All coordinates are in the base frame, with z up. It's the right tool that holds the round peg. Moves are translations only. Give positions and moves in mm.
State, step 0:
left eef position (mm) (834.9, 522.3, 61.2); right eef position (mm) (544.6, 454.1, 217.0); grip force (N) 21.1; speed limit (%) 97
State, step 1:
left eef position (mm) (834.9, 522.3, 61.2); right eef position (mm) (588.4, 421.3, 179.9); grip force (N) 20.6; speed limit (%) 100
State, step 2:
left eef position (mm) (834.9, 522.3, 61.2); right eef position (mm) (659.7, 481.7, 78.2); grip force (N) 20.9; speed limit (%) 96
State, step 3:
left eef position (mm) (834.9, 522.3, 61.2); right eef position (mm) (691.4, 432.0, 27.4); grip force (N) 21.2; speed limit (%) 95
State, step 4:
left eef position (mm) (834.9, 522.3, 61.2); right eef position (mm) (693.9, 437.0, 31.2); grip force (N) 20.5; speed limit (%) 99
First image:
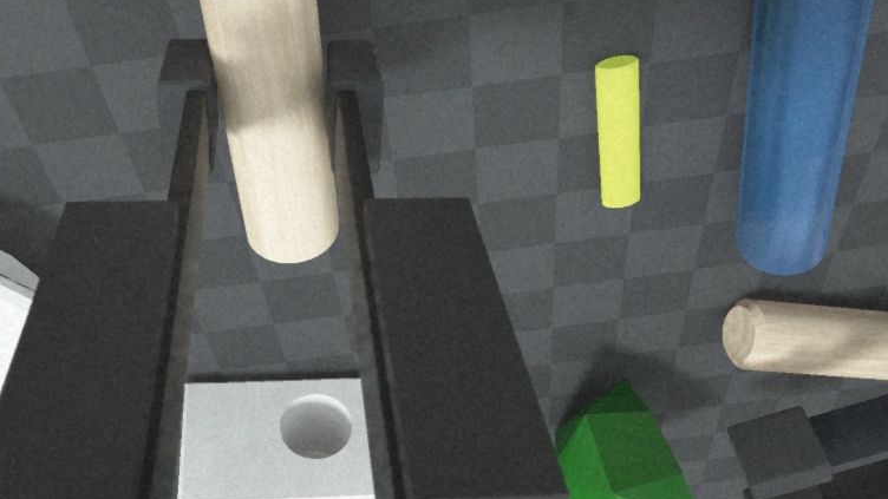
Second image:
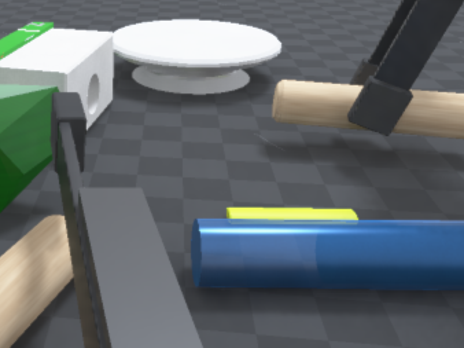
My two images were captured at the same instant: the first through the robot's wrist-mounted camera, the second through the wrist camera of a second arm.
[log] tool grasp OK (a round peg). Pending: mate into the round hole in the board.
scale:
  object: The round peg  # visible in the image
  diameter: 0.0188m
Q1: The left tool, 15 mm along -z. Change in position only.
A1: (0.0, 0.0, -15.0)
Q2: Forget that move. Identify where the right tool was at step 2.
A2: (659.7, 481.7, 78.2)
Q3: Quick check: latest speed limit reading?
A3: 99%
